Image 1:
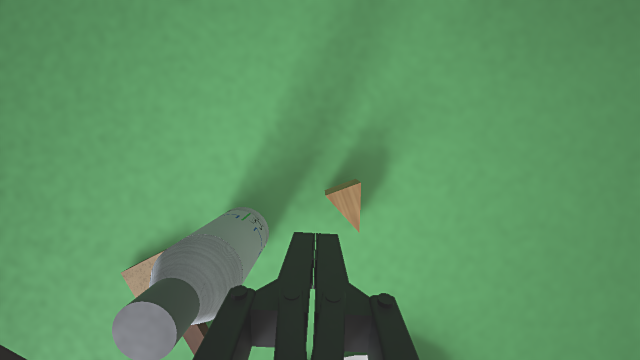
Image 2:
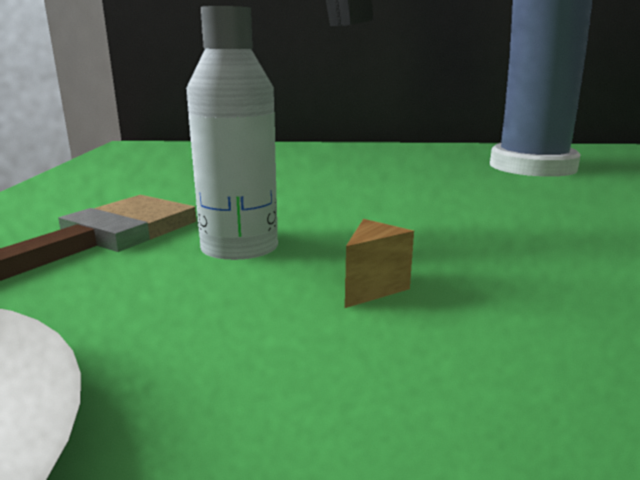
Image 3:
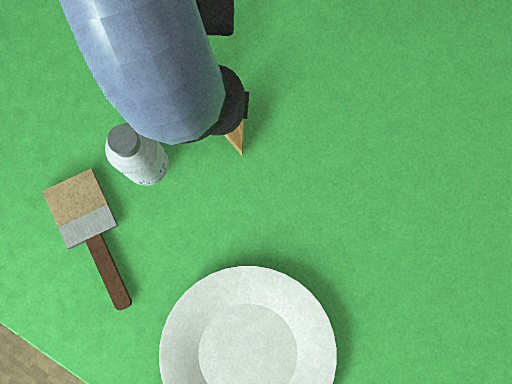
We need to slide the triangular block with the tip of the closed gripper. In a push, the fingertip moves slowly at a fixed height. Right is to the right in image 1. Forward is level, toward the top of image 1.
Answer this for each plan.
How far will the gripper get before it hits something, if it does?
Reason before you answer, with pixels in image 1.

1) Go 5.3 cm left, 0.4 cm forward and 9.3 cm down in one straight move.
Path of the gripper's tip: (315, 246) to (251, 201)
Height above the table: 13.5 cm to 4.3 cm
After 8.2 cm, a finger hits the bottle at (210, 246).
Answer: About 8.2 cm
